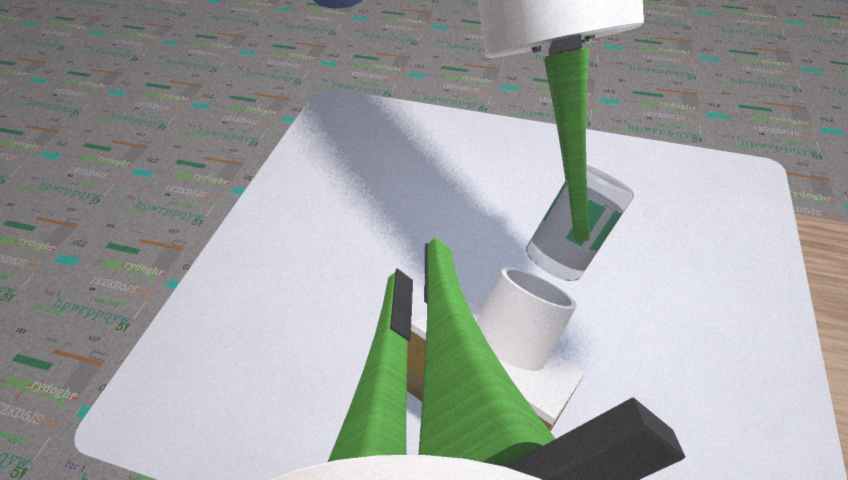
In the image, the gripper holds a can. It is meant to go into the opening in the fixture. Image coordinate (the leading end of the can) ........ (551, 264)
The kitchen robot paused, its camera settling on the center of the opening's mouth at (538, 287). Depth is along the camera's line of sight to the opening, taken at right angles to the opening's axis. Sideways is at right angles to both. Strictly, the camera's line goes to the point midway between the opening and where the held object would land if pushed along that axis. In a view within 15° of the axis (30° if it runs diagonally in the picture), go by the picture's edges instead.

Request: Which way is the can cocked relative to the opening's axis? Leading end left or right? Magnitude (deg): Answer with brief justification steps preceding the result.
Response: Leading end at (551, 264)
50 mm back along its center line: (596, 193)
If it were straight, that would be at (590, 189)
The difference has a component of 7.1 px right
At about 1.79 px/mm, that's 7.1 / 1.79 = 4.0 mm
Its tail end leans asin(4.0 / 50) = 5° that way, so its leading end points left
Answer: 5° left
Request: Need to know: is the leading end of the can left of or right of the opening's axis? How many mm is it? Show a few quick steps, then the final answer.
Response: Leading end at (551, 264), opening at (538, 287)
Gap along the axis ≈ 15.8 mm
Pushed straight in, it lands at (539, 287)
Its miss has a component of 0.8 px right
Scale that way ≈ 1.67 px/mm
Offset = 0.8 / 1.67 = 0.5 mm
Answer: 0.5 mm right
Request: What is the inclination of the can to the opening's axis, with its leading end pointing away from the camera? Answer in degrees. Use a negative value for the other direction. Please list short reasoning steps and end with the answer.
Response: If it were straight, the can would be seen about 78° from end-on
It's seen about 72° from end-on
Its tail end leans 78 - 72 = 6° towards the camera, so its leading end points away from the camera
Answer: 6
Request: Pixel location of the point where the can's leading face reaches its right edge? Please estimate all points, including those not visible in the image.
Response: (575, 278)
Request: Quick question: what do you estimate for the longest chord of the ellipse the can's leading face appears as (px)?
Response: 55
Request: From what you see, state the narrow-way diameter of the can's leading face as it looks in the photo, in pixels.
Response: 17
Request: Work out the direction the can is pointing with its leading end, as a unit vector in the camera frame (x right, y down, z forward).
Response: [-0.41, 0.82, 0.39]
